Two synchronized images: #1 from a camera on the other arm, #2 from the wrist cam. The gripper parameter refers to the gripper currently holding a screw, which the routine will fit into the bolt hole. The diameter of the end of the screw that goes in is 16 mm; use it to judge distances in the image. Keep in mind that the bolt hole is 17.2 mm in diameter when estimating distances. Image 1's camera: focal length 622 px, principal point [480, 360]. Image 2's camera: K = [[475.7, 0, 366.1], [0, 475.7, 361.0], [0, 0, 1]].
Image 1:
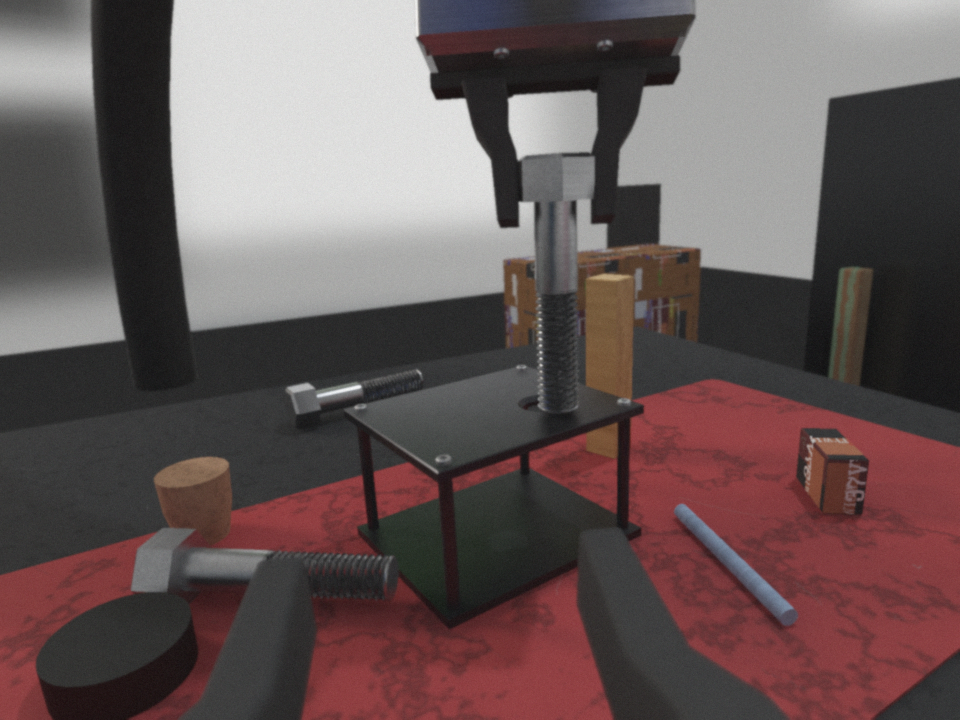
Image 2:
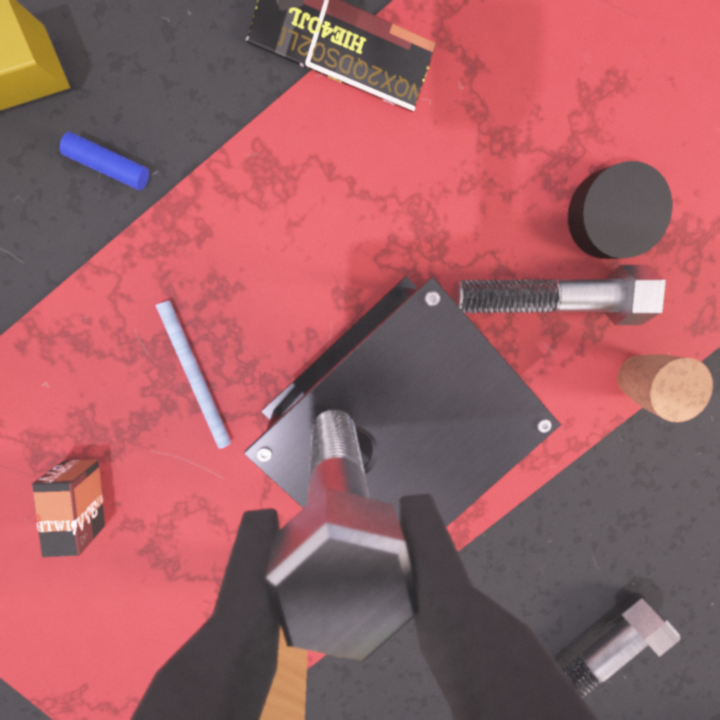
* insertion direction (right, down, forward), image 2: [-0.09, -0.18, 0.98]
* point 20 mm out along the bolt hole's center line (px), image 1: [542, 355]
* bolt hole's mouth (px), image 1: [543, 403]
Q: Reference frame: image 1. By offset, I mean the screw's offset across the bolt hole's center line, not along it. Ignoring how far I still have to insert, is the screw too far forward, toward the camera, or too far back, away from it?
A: It's too far forward.
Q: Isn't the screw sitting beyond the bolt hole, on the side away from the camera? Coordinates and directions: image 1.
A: No
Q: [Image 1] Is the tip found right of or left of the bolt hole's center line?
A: right
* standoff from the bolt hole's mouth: 0.19 cm
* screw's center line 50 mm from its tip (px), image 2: [337, 489]
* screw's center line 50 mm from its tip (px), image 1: [556, 279]
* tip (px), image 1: [558, 407]
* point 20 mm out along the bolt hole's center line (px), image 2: [354, 474]
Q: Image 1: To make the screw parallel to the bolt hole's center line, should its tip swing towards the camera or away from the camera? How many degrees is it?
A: 0.0 deg
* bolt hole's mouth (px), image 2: [350, 452]
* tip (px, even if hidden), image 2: [333, 429]
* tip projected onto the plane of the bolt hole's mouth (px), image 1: [558, 411]
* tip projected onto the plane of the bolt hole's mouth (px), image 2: [333, 427]
